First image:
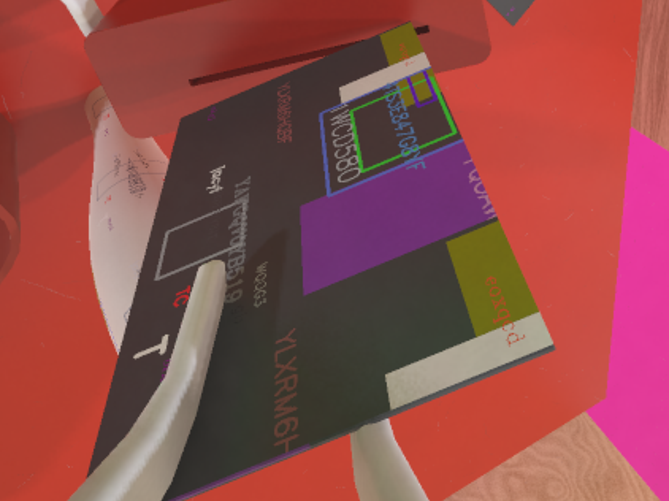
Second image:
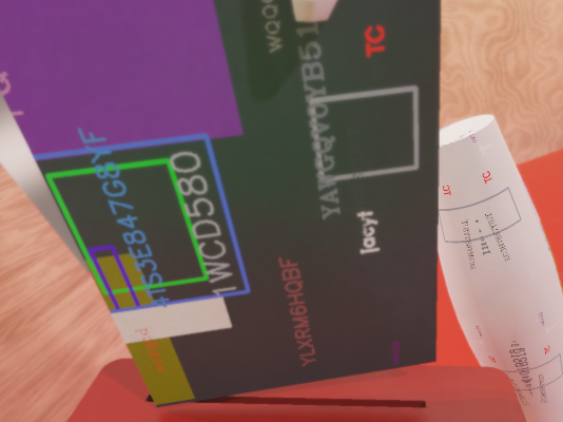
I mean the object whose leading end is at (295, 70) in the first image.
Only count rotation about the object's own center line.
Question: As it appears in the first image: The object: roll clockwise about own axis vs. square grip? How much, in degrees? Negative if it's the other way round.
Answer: -25
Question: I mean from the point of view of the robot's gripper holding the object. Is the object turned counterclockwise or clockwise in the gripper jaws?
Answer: counterclockwise
